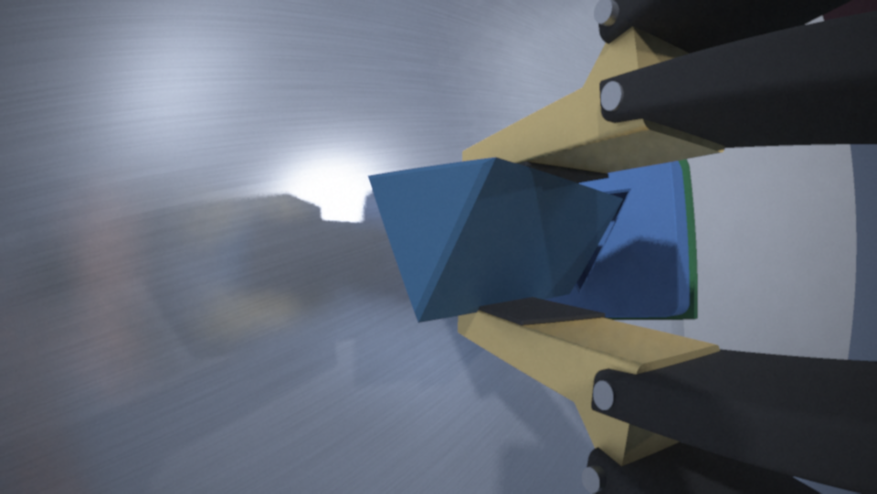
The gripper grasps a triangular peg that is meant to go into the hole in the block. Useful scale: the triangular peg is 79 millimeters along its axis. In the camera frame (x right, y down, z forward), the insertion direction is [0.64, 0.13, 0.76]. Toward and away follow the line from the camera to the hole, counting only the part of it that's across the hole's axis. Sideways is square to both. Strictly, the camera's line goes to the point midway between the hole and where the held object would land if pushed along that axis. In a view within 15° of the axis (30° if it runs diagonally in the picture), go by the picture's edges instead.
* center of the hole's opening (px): (578, 227)
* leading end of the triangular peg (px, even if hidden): (573, 231)
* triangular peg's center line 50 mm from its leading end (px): (494, 224)
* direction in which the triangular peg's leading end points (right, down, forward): [0.67, 0.02, 0.74]
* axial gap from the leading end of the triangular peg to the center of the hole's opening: 7.3 mm
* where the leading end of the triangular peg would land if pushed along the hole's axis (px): (580, 234)
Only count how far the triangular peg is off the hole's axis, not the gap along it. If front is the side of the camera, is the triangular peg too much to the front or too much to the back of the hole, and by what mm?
Too much to the front, 1.7 mm.
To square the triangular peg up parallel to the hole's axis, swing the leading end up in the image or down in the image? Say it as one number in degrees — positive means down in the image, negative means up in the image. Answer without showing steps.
7
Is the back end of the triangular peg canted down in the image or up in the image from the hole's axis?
down
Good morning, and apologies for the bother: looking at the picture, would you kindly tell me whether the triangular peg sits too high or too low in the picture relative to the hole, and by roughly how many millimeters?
Too low, by 2.4 mm
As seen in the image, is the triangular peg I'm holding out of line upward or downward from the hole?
downward
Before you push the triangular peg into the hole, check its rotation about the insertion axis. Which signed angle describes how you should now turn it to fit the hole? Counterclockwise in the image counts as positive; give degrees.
+5°
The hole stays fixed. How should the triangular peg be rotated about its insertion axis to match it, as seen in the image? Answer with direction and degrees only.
counterclockwise 5 degrees
